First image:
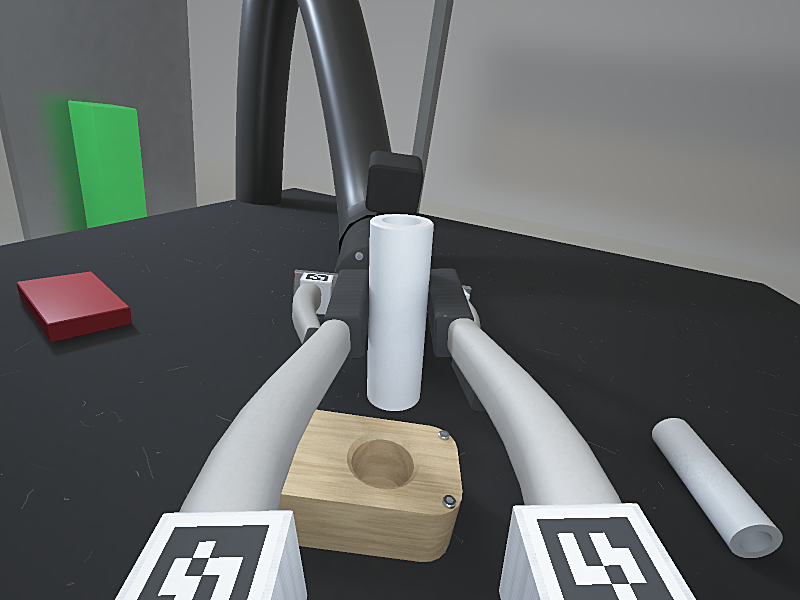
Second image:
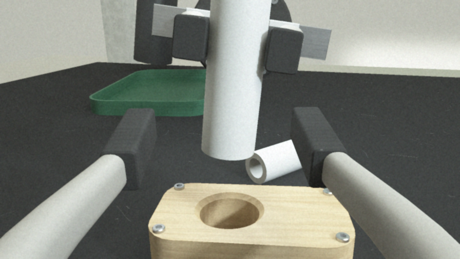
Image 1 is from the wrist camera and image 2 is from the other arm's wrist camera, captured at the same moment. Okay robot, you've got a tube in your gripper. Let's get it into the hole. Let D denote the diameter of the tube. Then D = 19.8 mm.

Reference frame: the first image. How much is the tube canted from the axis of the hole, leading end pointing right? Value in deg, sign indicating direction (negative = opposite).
+6

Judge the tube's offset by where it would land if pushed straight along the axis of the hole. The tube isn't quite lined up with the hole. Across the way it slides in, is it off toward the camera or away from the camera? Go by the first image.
away

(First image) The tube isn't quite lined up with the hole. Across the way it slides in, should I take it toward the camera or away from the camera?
toward

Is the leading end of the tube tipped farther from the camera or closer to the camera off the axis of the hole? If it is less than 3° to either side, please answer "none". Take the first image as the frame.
none
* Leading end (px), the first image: (393, 393)
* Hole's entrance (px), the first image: (383, 458)
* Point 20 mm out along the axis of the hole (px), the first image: (390, 417)
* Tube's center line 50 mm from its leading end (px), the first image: (399, 266)
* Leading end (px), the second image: (227, 149)
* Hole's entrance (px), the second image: (229, 209)
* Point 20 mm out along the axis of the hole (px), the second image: (228, 164)
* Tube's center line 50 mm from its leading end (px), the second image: (240, 9)
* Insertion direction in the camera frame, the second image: [0.01, 0.95, 0.32]
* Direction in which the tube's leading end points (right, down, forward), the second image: [-0.08, 0.94, 0.32]
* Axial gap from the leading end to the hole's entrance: 0.0279 m
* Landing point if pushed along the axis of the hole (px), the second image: (228, 214)
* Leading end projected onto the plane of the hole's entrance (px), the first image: (383, 450)

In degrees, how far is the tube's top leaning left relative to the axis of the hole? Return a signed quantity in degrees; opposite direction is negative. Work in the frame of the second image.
-6
